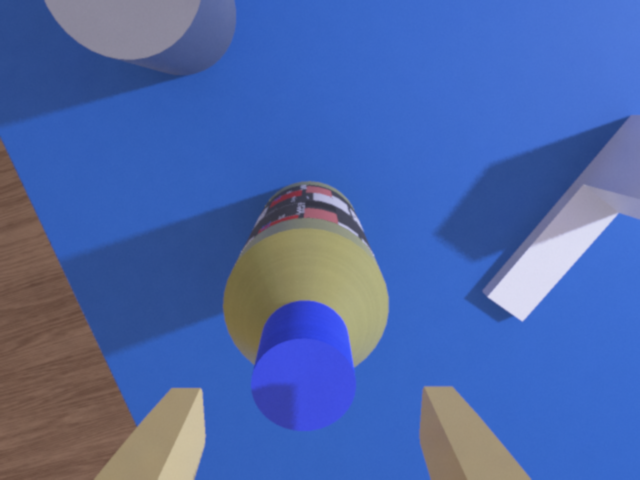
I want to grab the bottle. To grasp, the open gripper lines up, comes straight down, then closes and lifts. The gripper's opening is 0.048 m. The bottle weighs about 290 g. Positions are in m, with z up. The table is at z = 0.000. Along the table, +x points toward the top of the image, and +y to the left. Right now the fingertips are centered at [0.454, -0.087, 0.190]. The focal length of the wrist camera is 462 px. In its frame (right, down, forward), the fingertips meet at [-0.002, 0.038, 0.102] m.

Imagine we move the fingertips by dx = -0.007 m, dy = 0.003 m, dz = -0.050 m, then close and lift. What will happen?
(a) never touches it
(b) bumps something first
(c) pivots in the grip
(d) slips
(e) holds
e

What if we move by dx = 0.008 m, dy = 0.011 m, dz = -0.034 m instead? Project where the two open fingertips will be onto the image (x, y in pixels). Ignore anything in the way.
[188, 316] and [356, 316]

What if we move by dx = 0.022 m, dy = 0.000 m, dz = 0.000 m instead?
[196, 322] and [426, 321]

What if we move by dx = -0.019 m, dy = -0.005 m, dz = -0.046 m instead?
[255, 376] and [400, 375]

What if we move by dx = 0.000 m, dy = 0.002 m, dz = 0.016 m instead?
[173, 465] and [428, 463]
